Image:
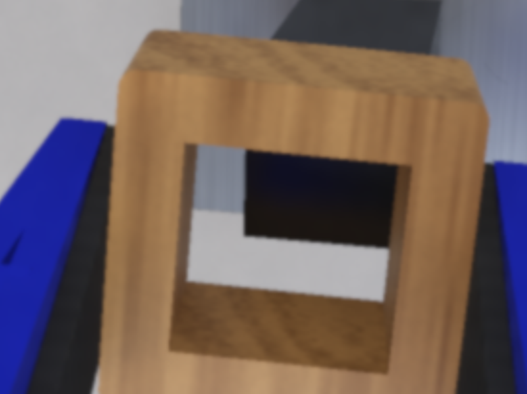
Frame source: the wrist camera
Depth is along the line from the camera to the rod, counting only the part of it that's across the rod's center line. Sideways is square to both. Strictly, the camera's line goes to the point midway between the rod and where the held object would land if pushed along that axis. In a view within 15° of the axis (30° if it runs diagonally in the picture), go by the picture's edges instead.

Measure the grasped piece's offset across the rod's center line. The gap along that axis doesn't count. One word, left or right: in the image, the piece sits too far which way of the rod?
left
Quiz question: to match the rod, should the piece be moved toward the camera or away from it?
Toward it
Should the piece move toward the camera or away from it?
toward
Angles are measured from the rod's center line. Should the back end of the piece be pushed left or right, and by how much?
Left, 6°
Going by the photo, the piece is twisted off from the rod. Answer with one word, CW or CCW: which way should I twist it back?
CCW
